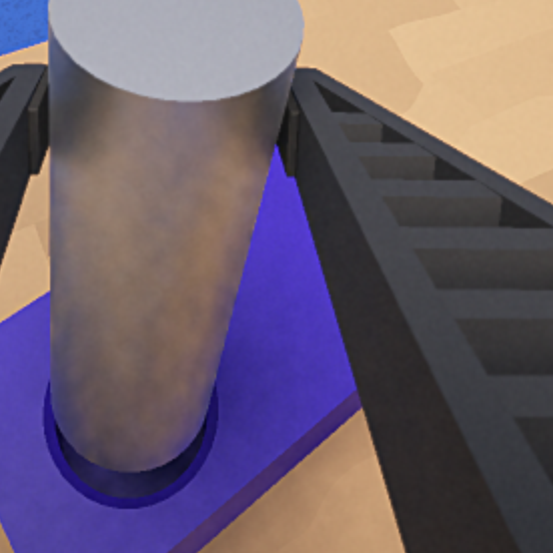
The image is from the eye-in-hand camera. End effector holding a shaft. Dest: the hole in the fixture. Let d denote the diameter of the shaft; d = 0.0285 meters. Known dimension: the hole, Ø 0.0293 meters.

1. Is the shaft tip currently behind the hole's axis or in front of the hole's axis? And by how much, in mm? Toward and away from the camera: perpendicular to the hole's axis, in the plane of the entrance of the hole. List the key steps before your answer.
Bottom at [130, 384], hole at [131, 405]
Gap along the axis ≈ 12.2 mm
Pushed straight in, it lands at [132, 405]
Its miss has a component of 0.1 px away from the viewer
Scale that way ≈ 5.72 px/mm
Offset = 0.1 / 5.72 = 0.0 mm
=> 0.0 mm
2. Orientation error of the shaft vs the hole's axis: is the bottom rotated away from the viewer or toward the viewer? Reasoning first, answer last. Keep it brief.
Bottom at [130, 384]
50 mm back along its center line: [151, 216]
If it were straight, that would be at [123, 262]
The difference has a component of 45.5 px away from the viewer
At about 6.87 px/mm, that's 45.5 / 6.87 = 6.6 mm
Its top leans asin(6.6 / 50) = 8° that way, so its bottom points toward the viewer
=> toward
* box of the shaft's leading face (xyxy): [50, 310, 209, 471]
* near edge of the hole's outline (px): [137, 495]
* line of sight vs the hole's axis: 16 degrees
